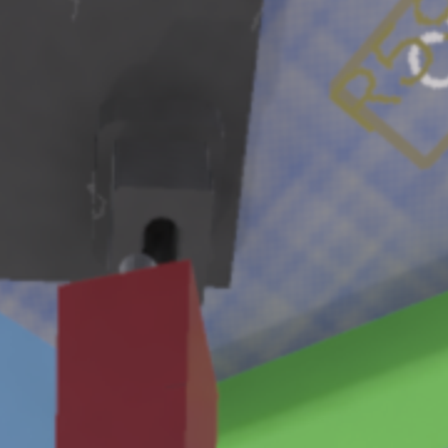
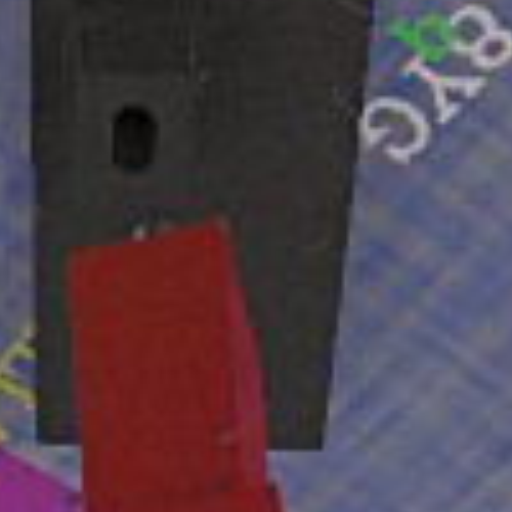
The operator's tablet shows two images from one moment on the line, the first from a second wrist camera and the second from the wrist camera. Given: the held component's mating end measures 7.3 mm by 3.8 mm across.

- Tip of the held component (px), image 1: [141, 283]
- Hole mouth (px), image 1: [160, 250]
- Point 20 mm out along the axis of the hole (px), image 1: [167, 346]
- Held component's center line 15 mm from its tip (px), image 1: [140, 364]
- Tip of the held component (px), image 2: [160, 252]
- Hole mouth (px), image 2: [133, 142]
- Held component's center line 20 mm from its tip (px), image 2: [170, 370]
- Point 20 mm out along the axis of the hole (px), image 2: [130, 242]
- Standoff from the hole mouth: 14.6 mm
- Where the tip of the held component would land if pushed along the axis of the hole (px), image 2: [161, 179]
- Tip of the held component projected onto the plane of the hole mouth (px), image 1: [138, 215]
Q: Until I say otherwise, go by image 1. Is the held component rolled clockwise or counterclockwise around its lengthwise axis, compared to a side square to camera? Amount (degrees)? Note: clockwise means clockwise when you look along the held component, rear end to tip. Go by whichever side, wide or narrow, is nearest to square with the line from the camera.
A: 14 deg counterclockwise
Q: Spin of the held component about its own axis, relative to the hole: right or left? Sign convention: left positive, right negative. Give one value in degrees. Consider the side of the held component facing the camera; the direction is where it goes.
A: 16
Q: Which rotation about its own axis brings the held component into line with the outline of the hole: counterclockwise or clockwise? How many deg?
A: 16 deg clockwise
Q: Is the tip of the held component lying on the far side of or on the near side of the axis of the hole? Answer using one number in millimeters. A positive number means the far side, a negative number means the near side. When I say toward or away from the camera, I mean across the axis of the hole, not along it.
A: -4.4
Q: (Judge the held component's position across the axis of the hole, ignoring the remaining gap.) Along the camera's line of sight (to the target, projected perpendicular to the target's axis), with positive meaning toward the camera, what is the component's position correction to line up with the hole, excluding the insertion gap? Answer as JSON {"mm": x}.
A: {"mm": -4.4}
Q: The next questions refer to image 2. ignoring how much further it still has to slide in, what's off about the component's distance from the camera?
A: it's too far
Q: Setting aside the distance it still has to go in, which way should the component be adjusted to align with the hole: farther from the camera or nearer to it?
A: Nearer
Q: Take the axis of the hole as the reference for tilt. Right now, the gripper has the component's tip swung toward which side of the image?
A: Left
